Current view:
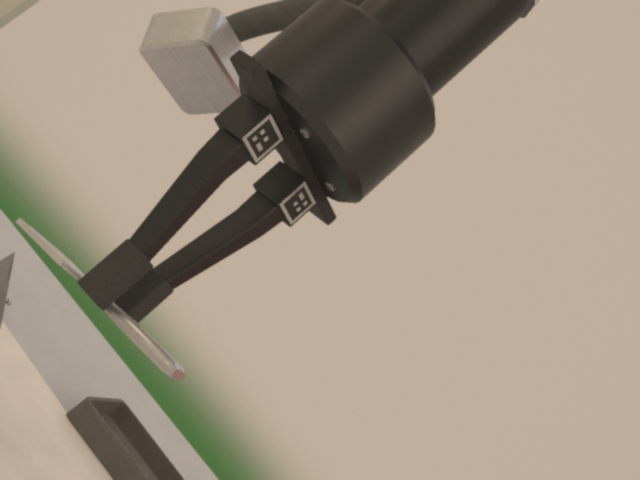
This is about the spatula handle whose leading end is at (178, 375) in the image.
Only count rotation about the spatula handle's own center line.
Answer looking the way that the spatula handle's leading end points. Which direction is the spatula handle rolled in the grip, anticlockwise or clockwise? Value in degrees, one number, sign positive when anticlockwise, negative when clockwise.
-5

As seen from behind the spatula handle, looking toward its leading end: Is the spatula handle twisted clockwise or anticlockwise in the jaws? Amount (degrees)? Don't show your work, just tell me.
5° clockwise

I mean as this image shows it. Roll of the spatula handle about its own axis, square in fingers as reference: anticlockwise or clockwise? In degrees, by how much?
5° anticlockwise
